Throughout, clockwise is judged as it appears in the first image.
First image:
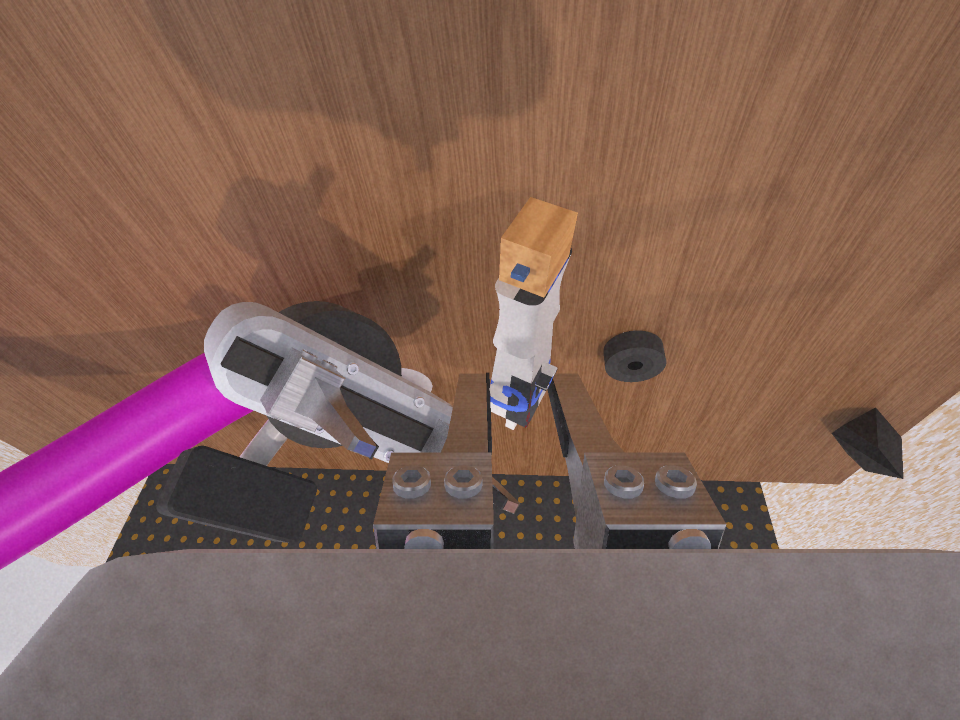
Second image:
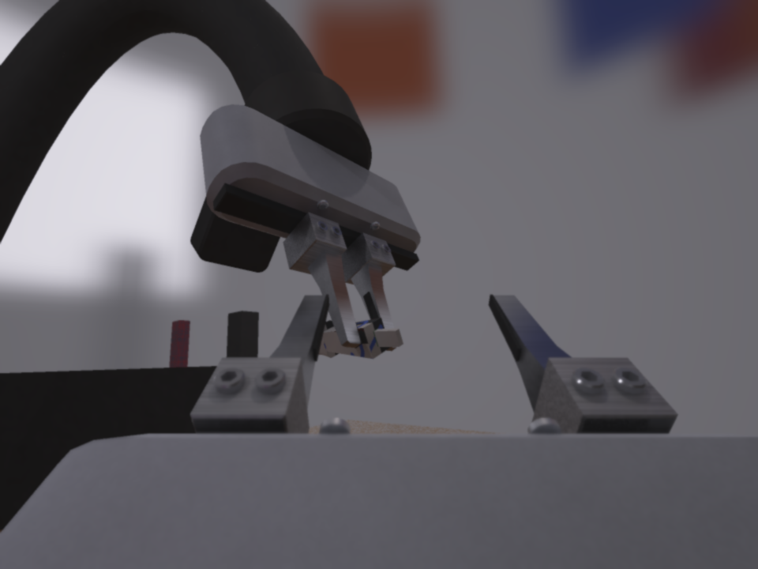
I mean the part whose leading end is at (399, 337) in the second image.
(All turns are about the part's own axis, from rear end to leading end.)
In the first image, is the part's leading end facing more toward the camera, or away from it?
Away
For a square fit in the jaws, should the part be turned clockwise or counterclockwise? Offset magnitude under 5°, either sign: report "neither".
Counterclockwise
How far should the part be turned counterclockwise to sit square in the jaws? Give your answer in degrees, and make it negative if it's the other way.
+28
